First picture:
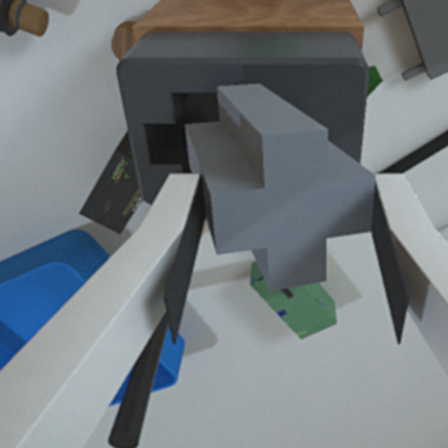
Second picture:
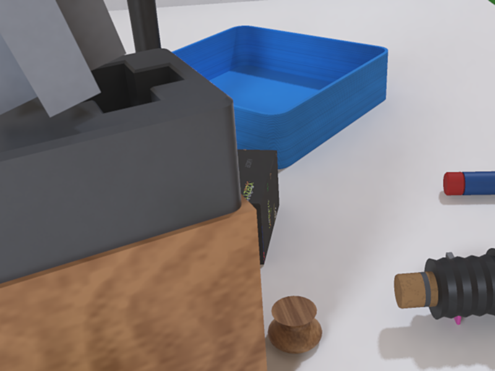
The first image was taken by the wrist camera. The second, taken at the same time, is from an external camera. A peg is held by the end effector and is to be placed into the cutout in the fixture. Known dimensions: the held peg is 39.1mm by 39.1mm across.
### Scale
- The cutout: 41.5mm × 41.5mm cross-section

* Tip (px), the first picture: (241, 140)
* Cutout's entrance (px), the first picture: (200, 145)
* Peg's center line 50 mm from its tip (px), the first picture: (275, 185)
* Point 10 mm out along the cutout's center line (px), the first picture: (196, 157)
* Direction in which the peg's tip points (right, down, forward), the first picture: [-0.27, -0.38, 0.89]
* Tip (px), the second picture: (57, 71)
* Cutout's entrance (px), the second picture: (114, 84)
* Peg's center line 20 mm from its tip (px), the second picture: (24, 12)
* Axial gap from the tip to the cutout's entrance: 9.7 mm
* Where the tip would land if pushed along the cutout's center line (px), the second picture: (64, 103)
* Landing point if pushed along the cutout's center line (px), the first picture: (243, 128)

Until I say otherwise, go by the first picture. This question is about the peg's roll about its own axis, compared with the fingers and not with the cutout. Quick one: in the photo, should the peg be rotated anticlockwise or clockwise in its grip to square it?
It should be rotated clockwise in its grip.

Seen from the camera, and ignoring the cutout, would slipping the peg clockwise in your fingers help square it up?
Yes

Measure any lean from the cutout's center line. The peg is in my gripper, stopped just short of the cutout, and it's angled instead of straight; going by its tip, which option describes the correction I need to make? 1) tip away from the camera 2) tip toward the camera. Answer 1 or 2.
2

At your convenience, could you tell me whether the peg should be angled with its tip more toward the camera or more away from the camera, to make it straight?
Toward

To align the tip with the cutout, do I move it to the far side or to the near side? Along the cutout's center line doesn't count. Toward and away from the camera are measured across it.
Far side

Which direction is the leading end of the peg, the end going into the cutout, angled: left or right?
left

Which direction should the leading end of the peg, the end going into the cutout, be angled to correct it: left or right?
right

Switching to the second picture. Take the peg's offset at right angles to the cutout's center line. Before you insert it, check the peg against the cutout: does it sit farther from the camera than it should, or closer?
Closer
